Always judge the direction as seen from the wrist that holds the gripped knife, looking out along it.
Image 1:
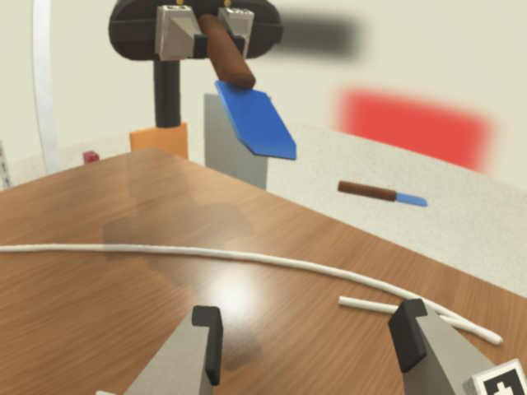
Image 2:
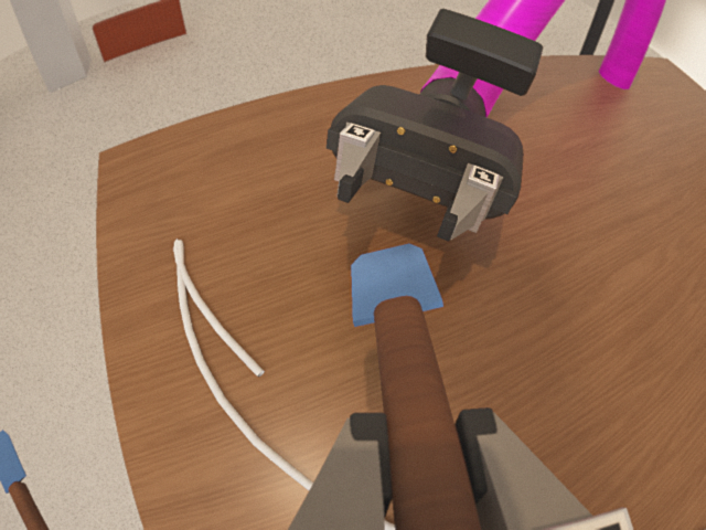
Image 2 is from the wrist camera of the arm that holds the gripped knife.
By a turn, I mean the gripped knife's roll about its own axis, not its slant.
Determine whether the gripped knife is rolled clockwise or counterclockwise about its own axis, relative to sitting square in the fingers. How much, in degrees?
counterclockwise, 15.9°
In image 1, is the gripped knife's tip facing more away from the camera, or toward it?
toward
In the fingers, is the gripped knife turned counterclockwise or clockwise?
counterclockwise
